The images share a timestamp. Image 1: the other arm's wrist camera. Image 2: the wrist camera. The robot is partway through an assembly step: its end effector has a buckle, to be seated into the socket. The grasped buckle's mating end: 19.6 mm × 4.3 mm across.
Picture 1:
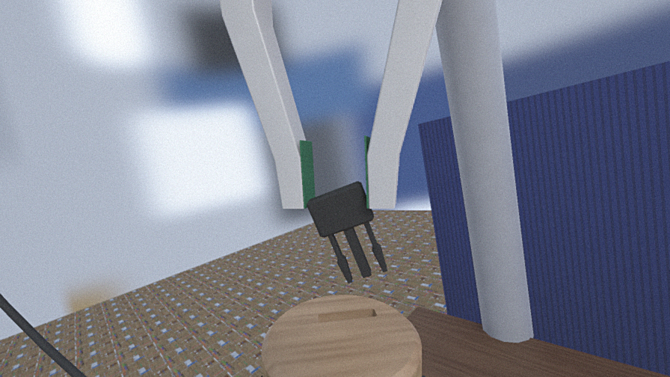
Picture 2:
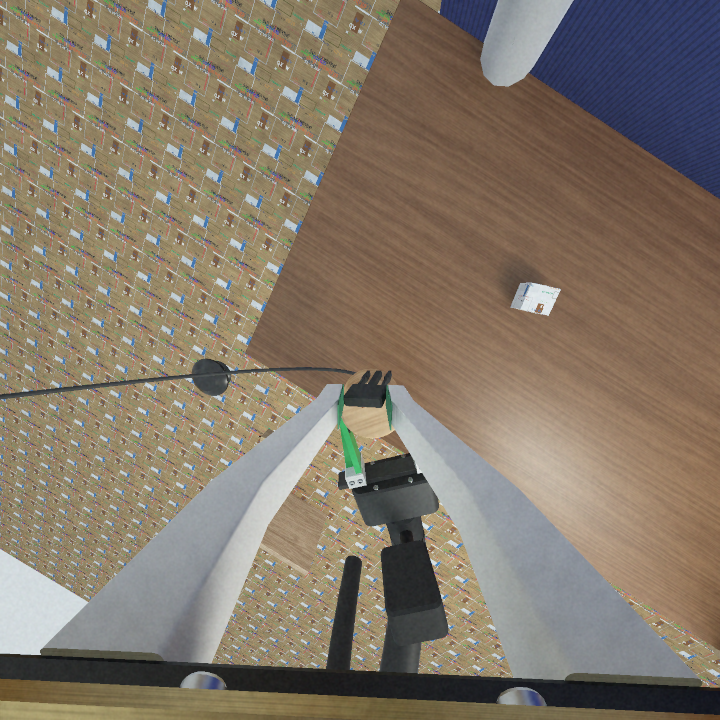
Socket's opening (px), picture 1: (347, 315)
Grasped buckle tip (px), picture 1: (367, 274)
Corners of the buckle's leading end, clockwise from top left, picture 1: (348, 278), (386, 266), (387, 271), (347, 283)
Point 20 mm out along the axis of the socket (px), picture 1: (345, 259)
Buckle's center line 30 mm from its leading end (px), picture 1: (341, 211)
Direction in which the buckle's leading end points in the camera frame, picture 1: [0.37, 0.91, 0.16]
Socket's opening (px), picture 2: (373, 400)
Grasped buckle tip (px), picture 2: (379, 373)
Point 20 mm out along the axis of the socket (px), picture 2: (374, 413)
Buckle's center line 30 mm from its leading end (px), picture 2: (366, 394)
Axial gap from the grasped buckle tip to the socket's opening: 4.8 mm
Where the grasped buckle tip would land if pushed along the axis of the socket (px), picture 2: (378, 371)
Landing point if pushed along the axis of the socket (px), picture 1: (367, 285)
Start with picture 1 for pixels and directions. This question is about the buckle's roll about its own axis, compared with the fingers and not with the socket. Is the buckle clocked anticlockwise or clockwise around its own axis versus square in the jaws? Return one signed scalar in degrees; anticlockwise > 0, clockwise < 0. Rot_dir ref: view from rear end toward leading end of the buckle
10
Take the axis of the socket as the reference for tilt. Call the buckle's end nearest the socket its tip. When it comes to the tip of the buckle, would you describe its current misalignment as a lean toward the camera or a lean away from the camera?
Away
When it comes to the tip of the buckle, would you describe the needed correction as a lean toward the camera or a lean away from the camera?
Toward
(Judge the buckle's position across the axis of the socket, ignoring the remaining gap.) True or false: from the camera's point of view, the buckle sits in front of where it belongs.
False
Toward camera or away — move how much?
22.4 mm toward the camera.
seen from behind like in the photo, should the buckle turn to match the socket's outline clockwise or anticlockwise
anticlockwise
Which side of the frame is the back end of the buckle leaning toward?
Left
